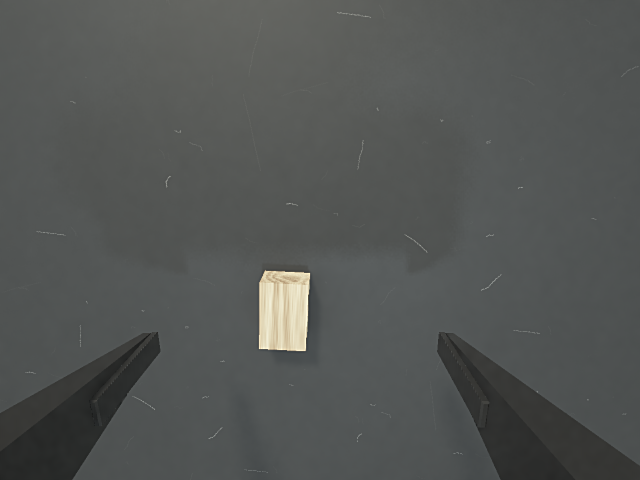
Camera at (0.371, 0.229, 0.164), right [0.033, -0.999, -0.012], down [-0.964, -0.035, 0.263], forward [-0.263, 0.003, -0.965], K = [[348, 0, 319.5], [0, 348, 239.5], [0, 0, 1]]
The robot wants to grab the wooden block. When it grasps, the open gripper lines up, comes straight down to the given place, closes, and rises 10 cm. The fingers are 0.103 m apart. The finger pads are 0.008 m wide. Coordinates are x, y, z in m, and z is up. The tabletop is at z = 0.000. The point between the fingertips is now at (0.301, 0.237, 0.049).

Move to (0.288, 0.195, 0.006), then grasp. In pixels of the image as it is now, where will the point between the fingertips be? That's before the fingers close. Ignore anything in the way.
(388, 320)

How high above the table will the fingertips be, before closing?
0.006 m

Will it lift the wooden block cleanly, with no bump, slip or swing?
No.

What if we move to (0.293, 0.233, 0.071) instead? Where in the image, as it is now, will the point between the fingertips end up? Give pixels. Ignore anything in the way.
(304, 401)

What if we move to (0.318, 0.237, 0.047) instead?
(299, 295)

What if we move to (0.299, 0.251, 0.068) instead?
(249, 376)

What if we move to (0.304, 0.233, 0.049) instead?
(308, 334)
